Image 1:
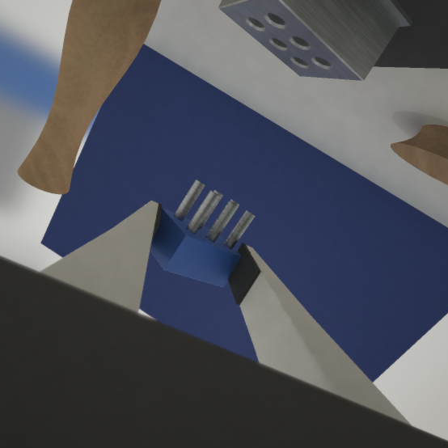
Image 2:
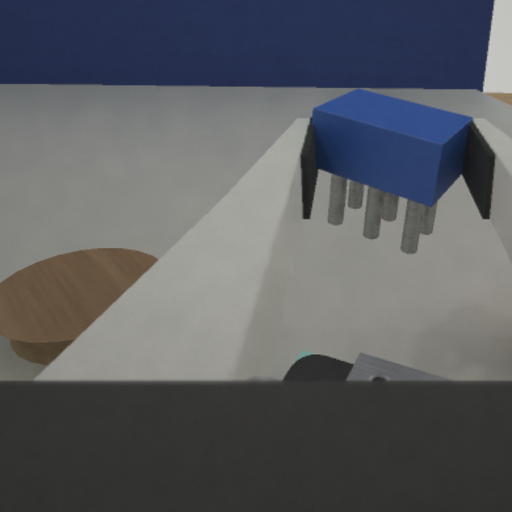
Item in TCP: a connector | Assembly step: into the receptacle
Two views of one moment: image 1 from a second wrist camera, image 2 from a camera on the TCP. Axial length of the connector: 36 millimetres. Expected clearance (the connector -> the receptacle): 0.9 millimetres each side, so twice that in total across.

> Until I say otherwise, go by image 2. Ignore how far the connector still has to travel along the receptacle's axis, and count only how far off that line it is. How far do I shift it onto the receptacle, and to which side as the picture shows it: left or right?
13 mm to the right

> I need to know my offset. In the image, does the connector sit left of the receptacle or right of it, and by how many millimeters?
Left of it, 13 mm

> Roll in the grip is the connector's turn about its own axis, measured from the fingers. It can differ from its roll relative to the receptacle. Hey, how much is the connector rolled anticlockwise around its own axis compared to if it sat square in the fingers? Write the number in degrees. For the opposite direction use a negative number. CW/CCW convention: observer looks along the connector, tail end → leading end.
-29

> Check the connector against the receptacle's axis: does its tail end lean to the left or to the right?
Right

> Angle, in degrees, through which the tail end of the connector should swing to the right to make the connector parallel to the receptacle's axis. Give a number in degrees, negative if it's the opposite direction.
-4

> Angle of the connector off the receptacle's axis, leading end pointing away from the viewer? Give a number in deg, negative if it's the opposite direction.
1

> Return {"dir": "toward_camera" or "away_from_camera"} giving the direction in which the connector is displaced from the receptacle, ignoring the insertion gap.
{"dir": "away_from_camera"}

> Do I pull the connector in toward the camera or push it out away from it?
Pull it in toward the camera, 10 mm.

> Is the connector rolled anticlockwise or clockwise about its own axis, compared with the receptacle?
Clockwise

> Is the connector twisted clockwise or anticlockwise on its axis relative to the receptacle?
Clockwise
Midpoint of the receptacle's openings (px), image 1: x=288, y=43
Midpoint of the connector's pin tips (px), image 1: x=226, y=197
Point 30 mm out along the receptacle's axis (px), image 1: x=243, y=124
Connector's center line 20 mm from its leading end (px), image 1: x=201, y=235
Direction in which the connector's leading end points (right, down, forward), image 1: [0.52, -0.82, -0.24]
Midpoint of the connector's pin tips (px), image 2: x=380, y=225
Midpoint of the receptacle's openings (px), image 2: x=409, y=408
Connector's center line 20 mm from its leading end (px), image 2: x=387, y=165
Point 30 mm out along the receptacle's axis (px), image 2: x=416, y=331
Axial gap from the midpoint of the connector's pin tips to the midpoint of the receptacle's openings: 59 mm
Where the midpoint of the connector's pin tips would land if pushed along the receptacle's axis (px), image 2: x=371, y=378
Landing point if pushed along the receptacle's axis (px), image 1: x=303, y=67
